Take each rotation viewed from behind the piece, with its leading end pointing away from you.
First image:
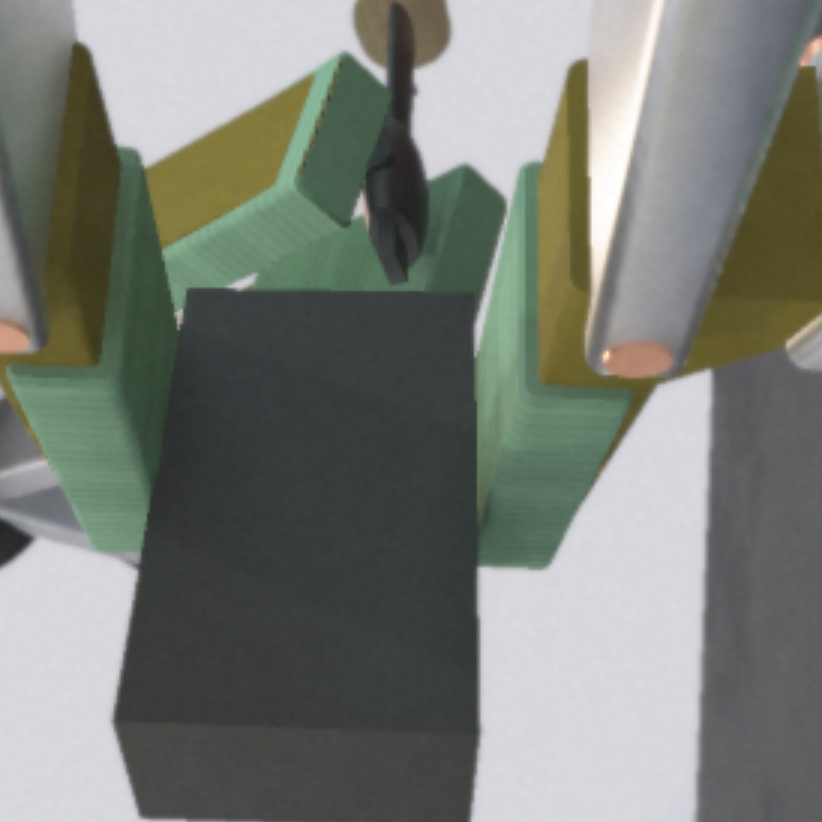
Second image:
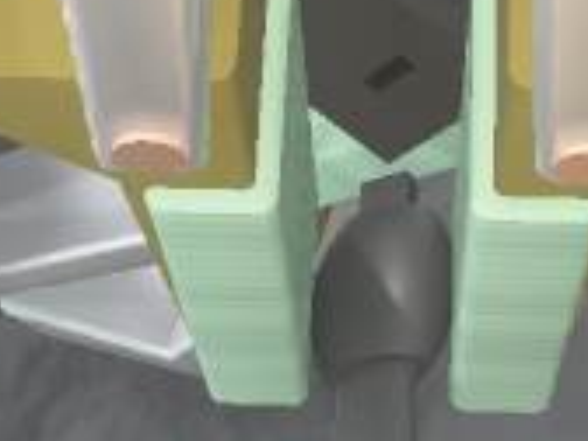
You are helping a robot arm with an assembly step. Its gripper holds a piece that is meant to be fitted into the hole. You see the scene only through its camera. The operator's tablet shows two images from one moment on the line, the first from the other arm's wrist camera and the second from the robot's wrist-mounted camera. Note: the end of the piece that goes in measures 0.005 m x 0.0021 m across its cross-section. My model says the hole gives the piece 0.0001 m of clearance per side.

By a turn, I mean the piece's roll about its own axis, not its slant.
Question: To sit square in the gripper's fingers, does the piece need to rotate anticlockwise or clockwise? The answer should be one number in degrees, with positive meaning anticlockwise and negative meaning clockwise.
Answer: -25

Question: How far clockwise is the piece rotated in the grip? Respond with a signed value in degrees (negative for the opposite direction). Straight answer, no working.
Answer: -25
